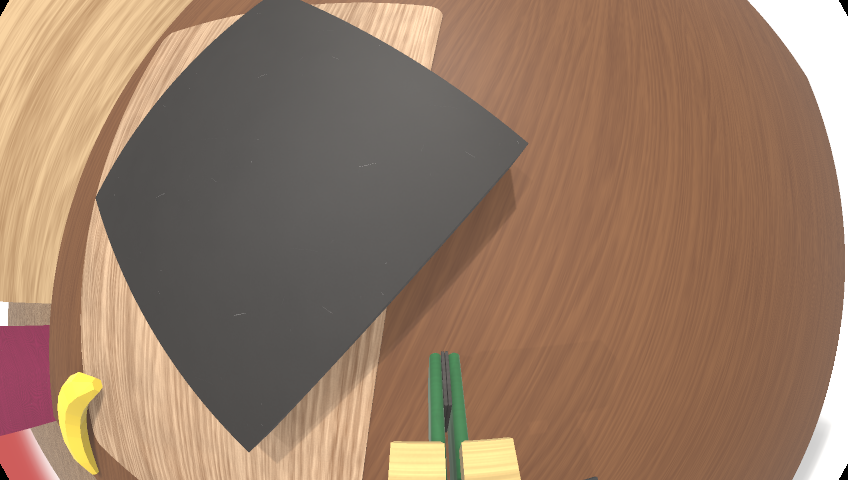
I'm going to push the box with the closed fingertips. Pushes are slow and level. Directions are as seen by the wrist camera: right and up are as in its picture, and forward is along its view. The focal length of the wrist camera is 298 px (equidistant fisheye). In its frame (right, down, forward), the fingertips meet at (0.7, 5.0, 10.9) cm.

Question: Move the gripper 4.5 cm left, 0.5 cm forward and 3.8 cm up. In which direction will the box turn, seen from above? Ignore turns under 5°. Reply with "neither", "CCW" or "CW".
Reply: neither
